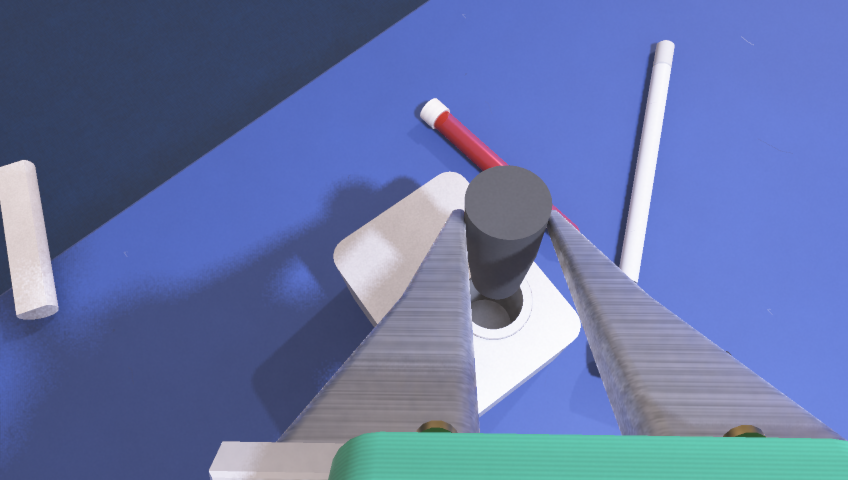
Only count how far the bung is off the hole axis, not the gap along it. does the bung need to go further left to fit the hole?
no
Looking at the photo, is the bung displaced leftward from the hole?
Yes
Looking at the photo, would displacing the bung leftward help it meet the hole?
No
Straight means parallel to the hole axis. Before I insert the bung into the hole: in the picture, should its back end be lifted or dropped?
Dropped
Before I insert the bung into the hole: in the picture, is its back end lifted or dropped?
Lifted
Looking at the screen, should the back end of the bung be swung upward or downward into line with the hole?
downward
